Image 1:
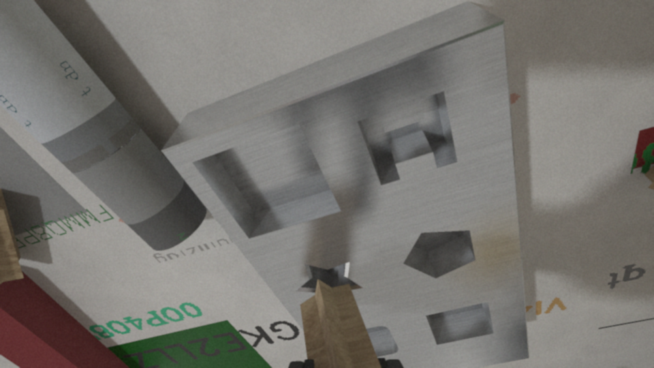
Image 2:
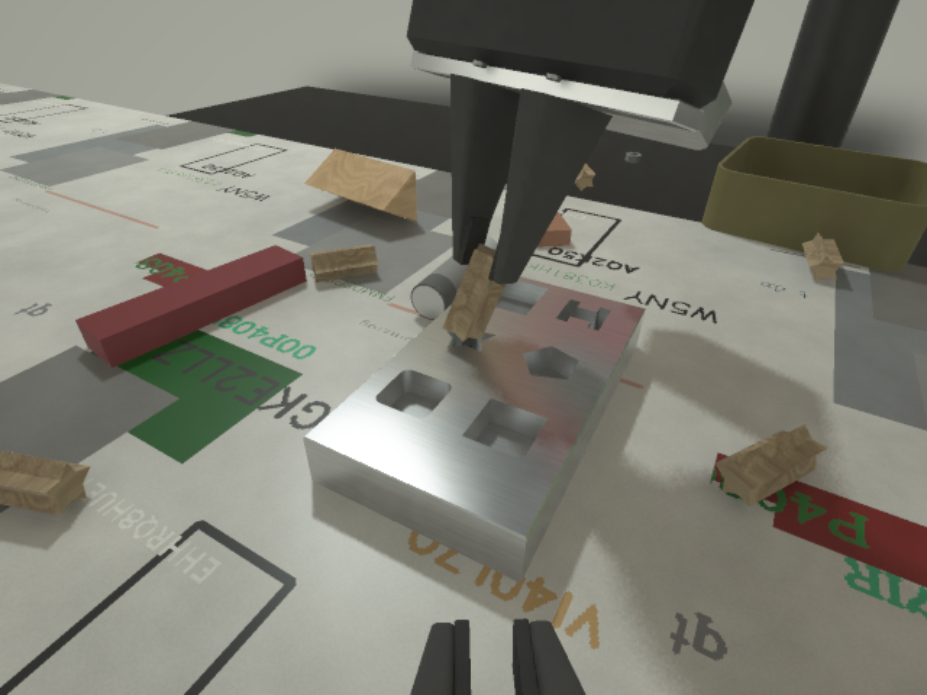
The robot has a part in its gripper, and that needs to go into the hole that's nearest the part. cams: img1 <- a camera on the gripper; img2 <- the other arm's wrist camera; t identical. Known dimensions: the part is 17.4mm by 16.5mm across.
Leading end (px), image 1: [327, 300]
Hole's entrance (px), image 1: [328, 282]
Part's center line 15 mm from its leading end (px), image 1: [335, 332]
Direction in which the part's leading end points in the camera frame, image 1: [-0.16, -0.29, 0.94]
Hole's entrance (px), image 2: [468, 336]
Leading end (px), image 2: [461, 330]
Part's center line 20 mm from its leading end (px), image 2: [478, 289]
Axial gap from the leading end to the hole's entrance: 4.4 mm
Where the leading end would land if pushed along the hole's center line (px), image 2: [460, 339]
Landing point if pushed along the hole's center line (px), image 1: [327, 289]
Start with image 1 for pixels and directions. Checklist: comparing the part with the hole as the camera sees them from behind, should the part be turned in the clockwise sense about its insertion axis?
No
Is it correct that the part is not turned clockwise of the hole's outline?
No
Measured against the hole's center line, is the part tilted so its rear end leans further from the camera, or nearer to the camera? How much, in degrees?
19 deg nearer
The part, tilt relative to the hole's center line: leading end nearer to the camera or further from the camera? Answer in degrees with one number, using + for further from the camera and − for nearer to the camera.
19
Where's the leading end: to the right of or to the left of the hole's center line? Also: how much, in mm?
0.5 mm left
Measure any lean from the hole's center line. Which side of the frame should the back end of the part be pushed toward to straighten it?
Left
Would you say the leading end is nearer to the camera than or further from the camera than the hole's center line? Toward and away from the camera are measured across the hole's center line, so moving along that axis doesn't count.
Further
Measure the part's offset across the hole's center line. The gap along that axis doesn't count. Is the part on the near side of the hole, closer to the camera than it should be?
No
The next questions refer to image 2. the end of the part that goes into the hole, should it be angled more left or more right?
right
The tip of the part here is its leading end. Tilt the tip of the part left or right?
Right
